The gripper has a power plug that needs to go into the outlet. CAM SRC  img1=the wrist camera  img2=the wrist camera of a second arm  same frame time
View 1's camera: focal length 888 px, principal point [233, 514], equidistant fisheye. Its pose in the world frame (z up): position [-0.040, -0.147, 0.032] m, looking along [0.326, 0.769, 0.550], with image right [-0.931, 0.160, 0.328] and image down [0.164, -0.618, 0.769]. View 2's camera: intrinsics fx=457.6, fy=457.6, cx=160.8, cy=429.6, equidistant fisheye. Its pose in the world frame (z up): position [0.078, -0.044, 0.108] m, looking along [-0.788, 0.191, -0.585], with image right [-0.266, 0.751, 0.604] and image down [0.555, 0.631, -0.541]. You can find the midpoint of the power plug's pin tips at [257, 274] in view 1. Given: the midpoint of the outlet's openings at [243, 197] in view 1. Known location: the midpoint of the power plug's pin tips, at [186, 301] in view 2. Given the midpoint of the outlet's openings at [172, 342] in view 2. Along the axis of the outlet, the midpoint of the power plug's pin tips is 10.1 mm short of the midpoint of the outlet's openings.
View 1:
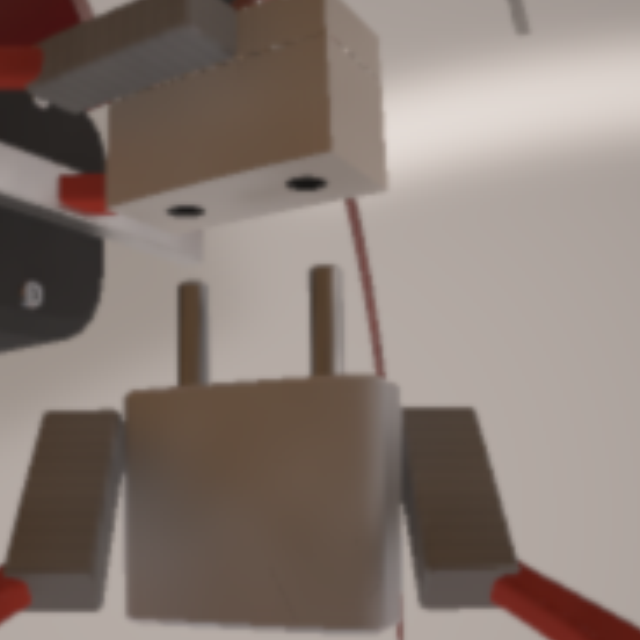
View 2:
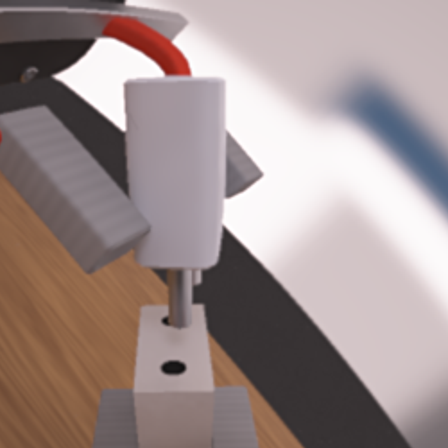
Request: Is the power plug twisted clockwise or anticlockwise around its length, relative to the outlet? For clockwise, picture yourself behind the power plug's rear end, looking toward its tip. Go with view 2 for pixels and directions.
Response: clockwise
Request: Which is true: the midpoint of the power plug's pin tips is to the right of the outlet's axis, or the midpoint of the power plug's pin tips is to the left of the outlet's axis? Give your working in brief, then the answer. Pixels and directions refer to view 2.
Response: Tip at [186, 301], outlet at [172, 342]
Gap along the axis ≈ 10.1 mm
Pushed straight in, it lands at [186, 341]
Its miss has a component of 13.2 px to the right
Scale that way ≈ 4.53 px/mm
Offset = 13.2 / 4.53 = 2.9 mm
Final answer: right
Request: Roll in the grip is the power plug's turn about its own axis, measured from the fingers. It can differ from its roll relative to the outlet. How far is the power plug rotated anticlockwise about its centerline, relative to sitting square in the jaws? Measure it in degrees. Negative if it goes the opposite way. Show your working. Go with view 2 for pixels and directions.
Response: Across its tip, its midline runs from [176, 301] to [196, 302]
Square in the fingers, that would run from [177, 299] to [194, 304]
So it's rolled about 24° anticlockwise
Final answer: 24
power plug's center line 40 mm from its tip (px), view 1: [260, 580]
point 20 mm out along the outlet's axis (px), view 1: [245, 345]
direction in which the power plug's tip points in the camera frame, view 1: [-0.01, -1.00, -0.01]
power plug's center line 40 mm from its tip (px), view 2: [183, 106]
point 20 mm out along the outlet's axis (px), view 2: [170, 258]
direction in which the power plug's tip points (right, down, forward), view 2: [0.03, 0.72, 0.70]
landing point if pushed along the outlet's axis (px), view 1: [256, 203]
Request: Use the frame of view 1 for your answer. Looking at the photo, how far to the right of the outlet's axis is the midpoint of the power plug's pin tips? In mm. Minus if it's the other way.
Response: 1.7
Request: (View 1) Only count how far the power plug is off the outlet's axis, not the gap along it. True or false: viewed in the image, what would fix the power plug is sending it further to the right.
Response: False
